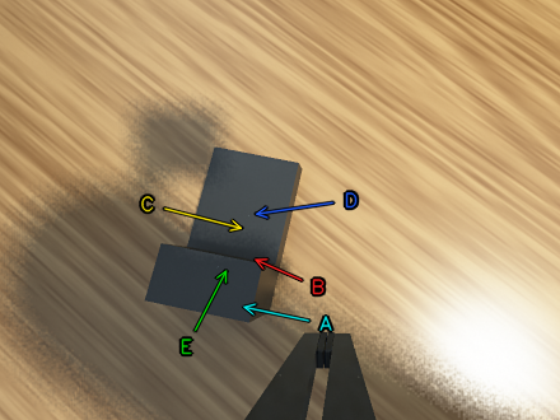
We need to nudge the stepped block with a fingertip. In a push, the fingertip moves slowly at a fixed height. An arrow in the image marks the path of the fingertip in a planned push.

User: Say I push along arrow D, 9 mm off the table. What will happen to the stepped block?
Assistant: It slides, and turns counterclockwise by about 25° (seen from above).
